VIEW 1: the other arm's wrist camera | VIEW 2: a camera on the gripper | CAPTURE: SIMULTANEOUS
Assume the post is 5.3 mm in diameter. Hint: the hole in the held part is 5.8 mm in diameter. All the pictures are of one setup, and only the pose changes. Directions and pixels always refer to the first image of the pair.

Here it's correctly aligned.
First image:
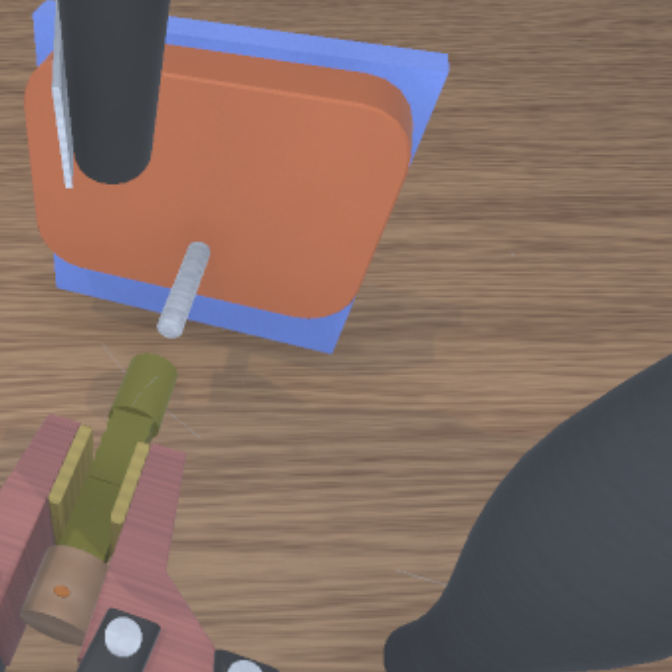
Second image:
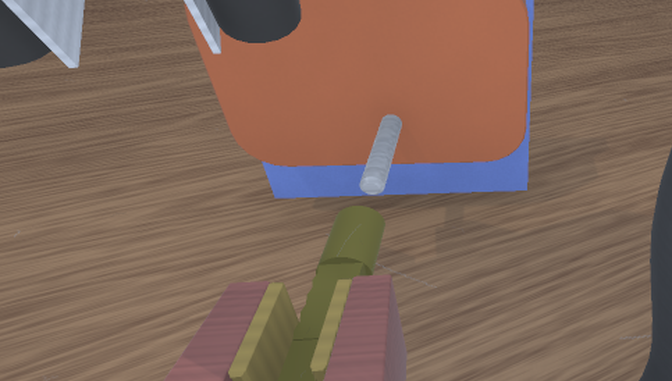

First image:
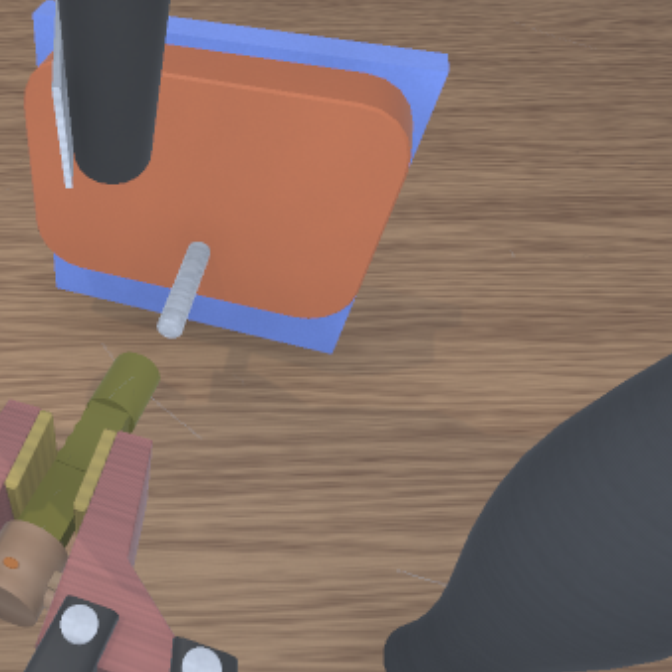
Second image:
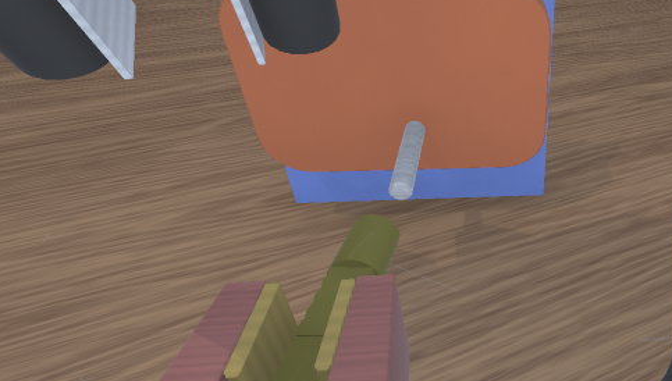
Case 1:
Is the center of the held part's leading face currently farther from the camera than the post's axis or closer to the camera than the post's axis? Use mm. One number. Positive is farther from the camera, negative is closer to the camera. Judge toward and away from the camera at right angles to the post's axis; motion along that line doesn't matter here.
0.8

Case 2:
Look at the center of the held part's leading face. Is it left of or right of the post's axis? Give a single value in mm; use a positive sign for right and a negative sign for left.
-2.9

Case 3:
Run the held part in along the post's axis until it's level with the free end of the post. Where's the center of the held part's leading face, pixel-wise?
(154,329)
